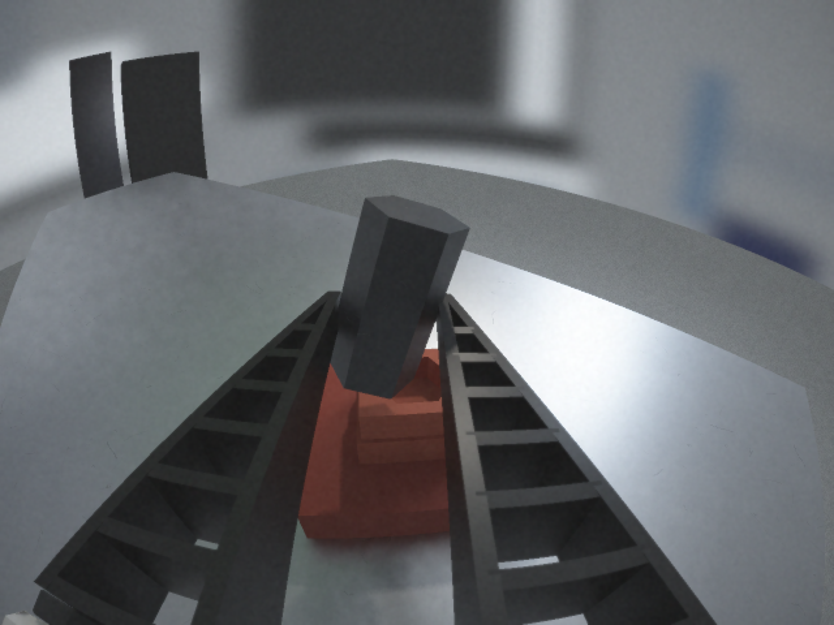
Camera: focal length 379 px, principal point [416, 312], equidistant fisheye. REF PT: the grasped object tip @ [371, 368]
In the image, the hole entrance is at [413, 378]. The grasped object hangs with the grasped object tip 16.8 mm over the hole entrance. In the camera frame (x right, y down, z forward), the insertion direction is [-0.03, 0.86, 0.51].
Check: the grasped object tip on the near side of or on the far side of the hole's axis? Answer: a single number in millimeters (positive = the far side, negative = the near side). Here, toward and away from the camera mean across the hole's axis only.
-13.6

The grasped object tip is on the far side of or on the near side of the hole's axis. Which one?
Near side

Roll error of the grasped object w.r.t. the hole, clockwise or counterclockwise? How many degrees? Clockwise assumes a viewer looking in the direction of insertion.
Clockwise, 6°

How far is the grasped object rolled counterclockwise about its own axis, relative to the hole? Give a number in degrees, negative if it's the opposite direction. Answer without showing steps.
-6

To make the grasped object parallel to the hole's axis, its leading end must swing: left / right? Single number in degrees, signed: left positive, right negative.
-15

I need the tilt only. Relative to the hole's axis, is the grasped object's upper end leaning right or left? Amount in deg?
Right, 15°

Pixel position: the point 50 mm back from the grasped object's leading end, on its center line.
[408, 245]

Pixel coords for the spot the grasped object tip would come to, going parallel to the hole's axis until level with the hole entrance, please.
[373, 400]

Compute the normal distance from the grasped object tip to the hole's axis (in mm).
21.7 mm
